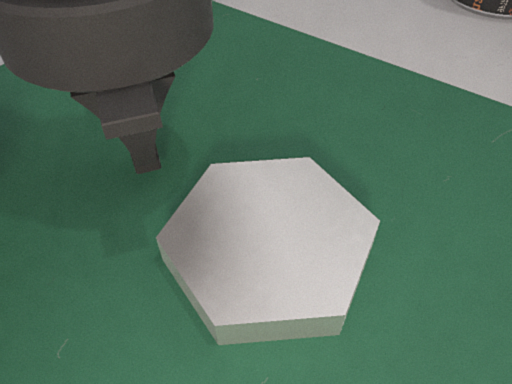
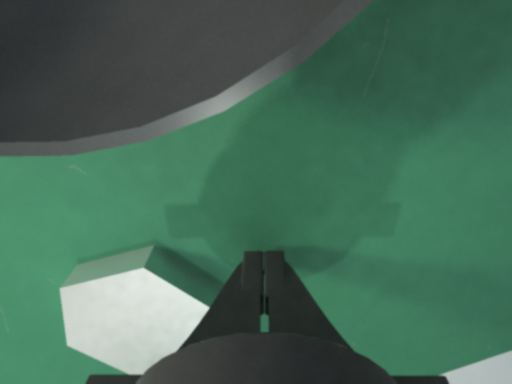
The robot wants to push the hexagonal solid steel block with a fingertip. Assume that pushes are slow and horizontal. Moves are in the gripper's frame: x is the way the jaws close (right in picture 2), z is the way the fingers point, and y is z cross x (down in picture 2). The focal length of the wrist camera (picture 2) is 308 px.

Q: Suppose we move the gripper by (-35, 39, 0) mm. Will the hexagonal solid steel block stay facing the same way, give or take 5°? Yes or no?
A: No
